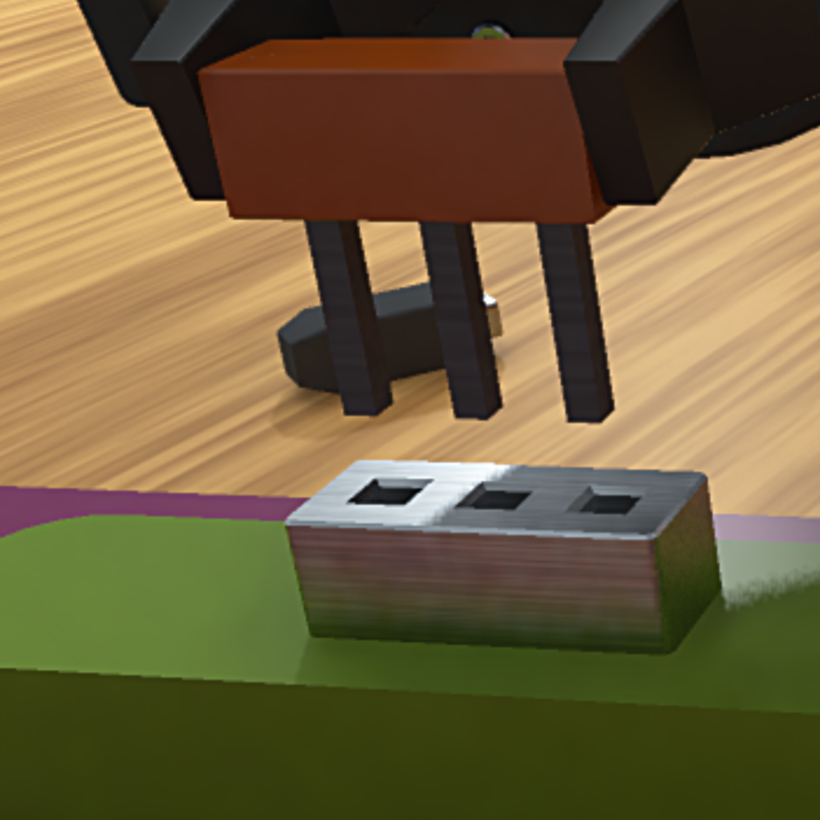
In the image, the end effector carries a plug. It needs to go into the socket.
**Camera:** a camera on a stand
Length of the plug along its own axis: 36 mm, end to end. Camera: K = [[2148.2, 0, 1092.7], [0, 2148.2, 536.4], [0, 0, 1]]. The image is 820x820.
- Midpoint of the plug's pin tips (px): [479, 412]
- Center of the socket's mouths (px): [497, 495]
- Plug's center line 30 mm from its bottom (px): [426, 118]
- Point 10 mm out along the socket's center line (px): [481, 404]
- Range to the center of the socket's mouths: 22.9 cm
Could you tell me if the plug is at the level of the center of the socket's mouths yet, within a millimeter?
No
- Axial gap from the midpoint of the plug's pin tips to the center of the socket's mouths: 9 mm
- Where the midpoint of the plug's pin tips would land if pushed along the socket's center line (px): [494, 498]
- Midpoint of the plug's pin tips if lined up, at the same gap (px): [482, 410]
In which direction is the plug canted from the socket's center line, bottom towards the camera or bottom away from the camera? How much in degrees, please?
0°
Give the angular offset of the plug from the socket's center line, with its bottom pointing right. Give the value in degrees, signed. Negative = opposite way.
0
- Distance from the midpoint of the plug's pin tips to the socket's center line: 1 mm
